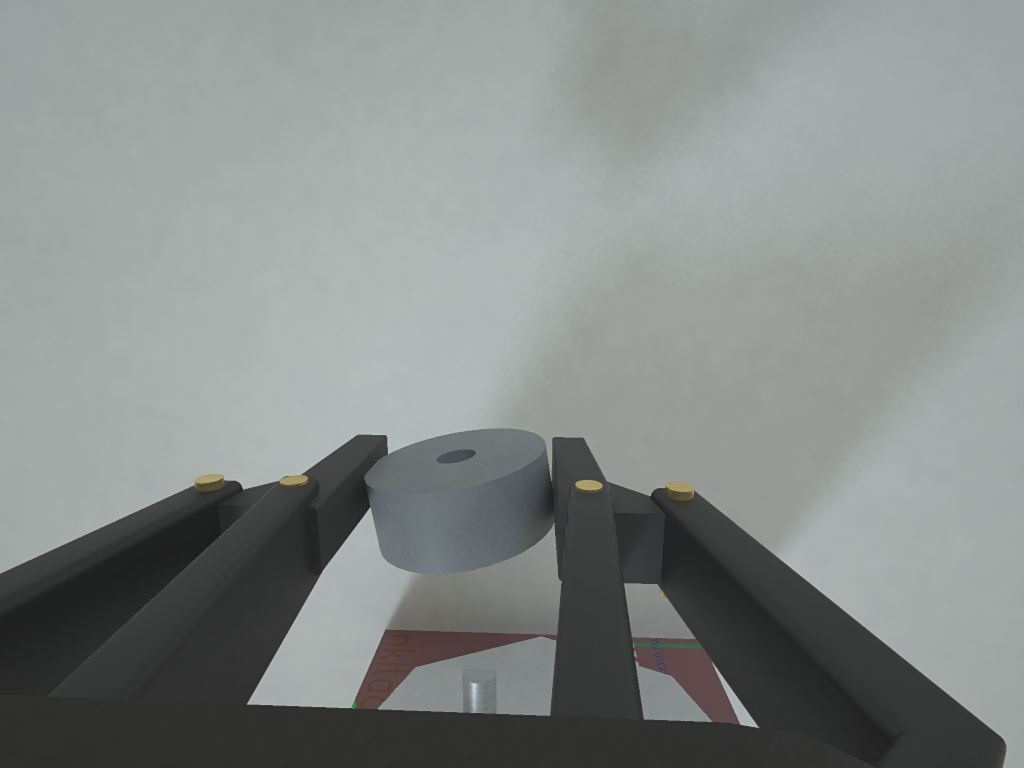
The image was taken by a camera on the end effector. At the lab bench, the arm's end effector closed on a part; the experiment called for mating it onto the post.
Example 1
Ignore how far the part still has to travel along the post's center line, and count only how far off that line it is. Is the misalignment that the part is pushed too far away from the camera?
No
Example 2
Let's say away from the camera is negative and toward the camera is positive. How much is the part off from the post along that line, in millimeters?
+0.7 mm
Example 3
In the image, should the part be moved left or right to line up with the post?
Right
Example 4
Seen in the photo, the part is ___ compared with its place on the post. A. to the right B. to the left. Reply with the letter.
B
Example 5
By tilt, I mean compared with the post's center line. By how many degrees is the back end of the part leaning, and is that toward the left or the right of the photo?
9°, toward the left.
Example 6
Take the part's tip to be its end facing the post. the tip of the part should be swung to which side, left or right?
left
